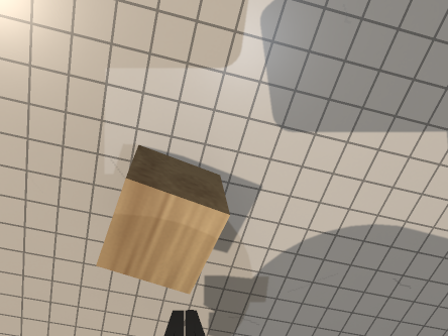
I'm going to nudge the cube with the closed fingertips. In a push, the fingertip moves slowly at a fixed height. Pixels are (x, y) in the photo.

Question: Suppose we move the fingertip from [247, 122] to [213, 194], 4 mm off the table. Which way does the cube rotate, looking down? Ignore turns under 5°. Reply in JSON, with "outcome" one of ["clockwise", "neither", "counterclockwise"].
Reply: {"outcome": "clockwise"}
